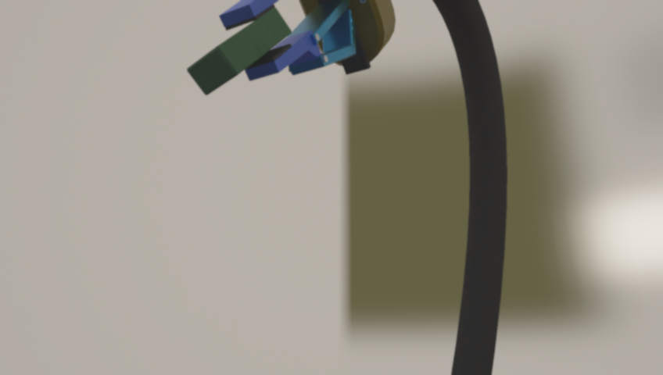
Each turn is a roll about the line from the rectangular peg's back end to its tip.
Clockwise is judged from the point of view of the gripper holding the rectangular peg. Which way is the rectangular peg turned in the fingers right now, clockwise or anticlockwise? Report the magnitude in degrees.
13° clockwise
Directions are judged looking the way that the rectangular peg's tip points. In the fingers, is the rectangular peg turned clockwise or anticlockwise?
clockwise
